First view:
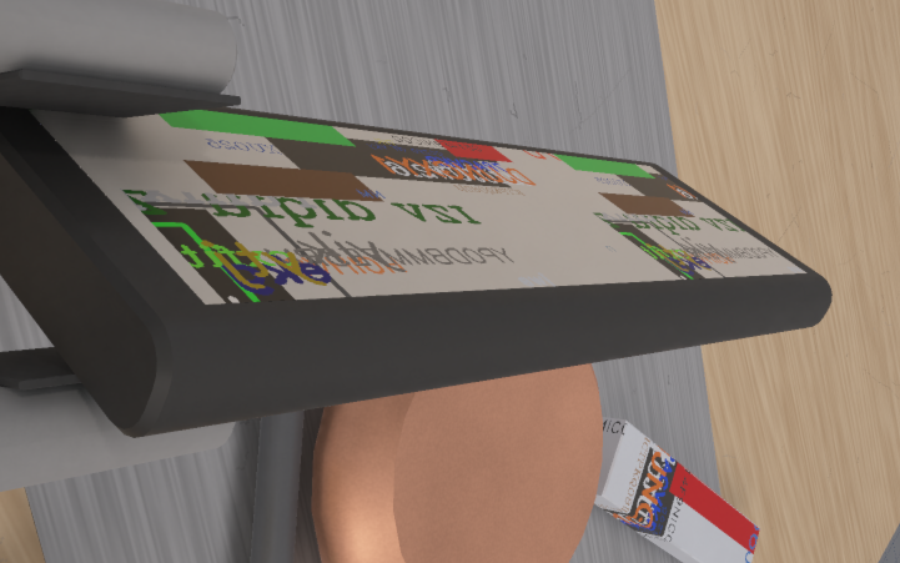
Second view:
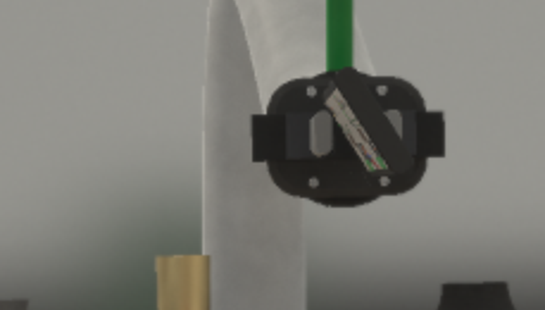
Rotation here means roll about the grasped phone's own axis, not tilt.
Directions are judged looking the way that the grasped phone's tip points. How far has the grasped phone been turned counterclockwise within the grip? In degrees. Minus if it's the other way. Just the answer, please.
-31.5
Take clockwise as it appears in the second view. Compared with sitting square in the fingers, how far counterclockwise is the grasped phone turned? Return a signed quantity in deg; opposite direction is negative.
+31.5
